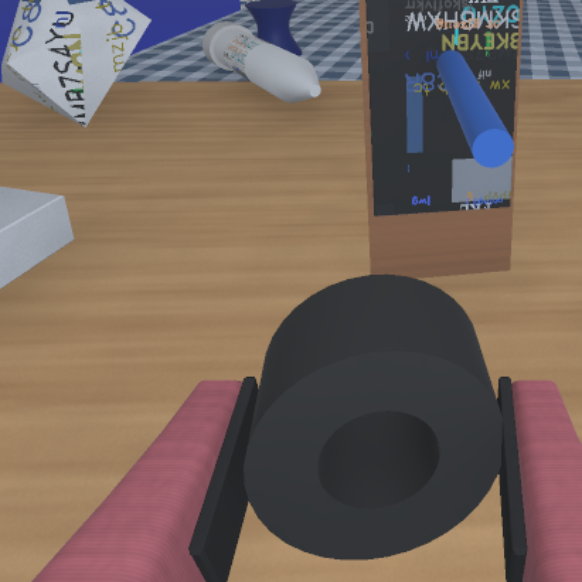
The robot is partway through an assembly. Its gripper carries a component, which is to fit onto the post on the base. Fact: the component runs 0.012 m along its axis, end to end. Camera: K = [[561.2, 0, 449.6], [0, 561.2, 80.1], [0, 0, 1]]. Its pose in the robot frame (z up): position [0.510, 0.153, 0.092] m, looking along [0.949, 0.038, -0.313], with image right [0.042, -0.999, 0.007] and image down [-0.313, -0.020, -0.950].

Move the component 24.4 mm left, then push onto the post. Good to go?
Not yet. That move goes the wrong way. Tilt the component's tail end 2° left and 3° to the far side, pivoting on its leading end. Shift the component 24.4 mm right. Then push it straight on.
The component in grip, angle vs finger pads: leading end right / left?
left
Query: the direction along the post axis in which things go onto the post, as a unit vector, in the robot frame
[0.98, 0.18, 0.00]
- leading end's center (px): (374, 366)
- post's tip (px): (493, 148)
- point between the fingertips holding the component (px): (380, 399)
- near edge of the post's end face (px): (489, 129)
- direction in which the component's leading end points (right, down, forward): [-0.17, -0.26, 0.95]
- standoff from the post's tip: 44.4 mm
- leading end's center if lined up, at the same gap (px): (572, 306)
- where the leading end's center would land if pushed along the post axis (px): (370, 183)
